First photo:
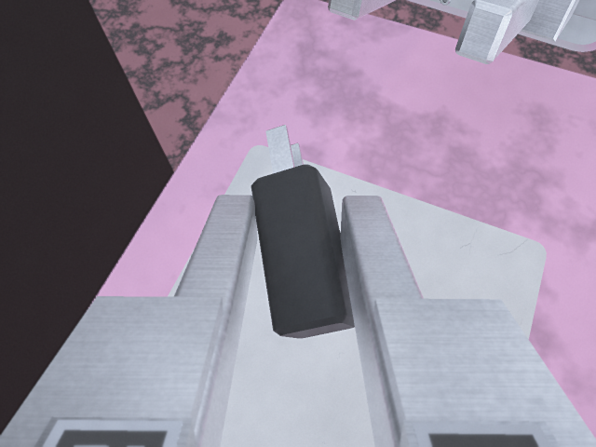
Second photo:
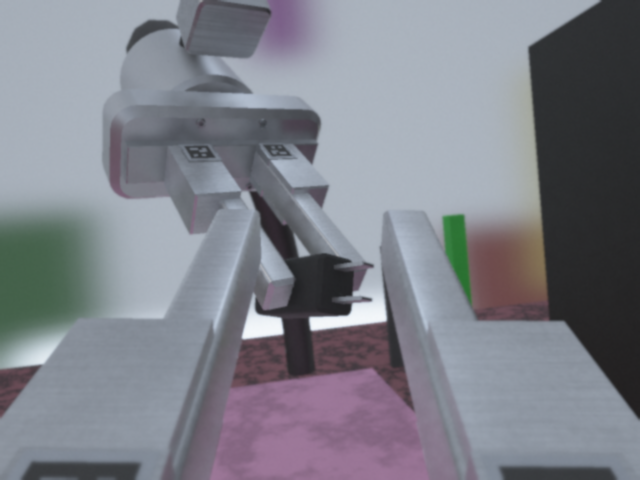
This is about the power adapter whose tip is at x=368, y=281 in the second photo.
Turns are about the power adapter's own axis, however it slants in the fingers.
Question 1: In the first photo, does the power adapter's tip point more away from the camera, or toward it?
Away
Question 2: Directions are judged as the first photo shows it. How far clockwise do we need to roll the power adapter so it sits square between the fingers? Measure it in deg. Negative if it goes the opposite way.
17.5
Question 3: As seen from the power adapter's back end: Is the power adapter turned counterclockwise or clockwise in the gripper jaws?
Counterclockwise
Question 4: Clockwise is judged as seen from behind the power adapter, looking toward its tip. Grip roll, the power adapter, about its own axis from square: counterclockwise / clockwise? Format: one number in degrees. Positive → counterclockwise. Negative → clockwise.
17.5
